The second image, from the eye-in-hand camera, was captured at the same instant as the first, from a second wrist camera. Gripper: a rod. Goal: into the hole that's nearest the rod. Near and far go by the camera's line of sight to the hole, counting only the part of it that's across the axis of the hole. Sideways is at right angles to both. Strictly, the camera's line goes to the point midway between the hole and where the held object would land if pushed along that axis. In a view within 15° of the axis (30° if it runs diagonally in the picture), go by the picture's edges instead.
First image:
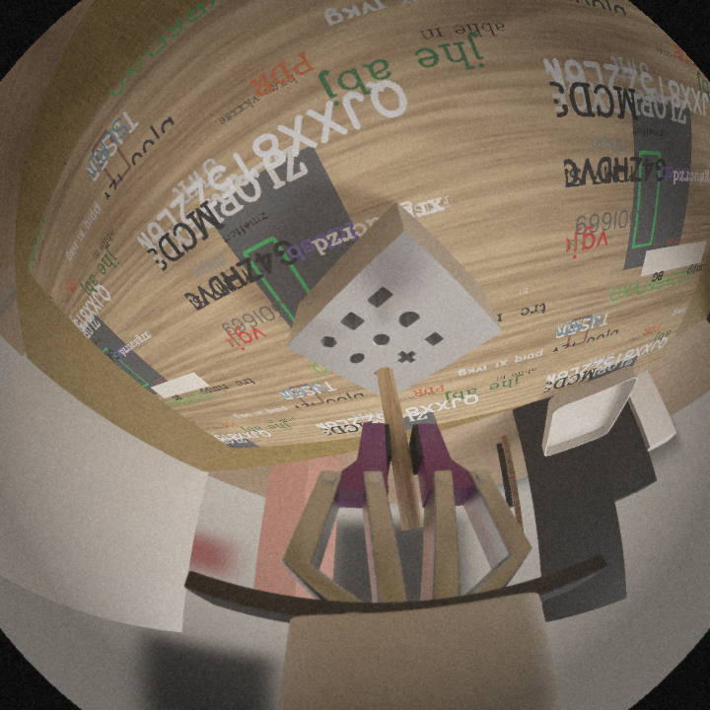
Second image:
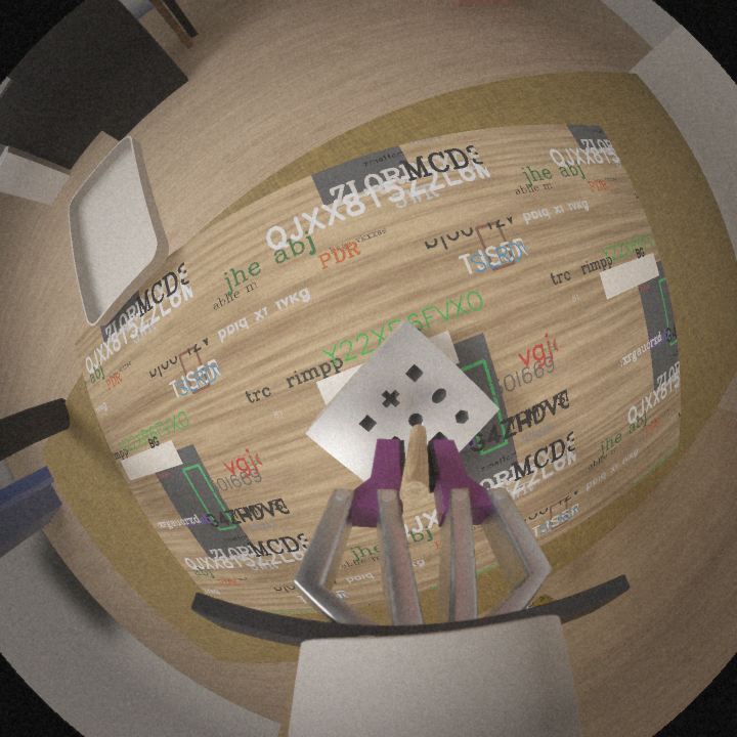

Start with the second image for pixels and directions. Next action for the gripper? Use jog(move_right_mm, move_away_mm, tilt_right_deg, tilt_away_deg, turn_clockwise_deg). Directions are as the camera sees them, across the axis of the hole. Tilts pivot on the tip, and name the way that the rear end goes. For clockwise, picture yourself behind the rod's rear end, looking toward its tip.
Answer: jog(1.1, 1.0, 6, 9, 0)
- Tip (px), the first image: (384, 371)
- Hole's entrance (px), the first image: (381, 340)
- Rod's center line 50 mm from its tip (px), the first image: (403, 471)
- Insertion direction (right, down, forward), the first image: [0.04, -0.75, 0.66]
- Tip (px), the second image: (418, 432)
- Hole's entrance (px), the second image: (415, 420)
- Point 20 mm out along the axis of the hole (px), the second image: (420, 432)
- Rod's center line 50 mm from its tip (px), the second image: (416, 464)
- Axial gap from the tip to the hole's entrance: 21 mm
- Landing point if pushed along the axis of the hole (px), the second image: (413, 419)
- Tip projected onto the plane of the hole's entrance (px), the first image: (383, 341)
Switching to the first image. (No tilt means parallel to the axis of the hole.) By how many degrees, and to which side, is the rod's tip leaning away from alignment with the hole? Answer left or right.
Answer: 8 degrees, left
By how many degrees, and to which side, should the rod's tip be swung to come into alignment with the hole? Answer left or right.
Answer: 8 degrees, right
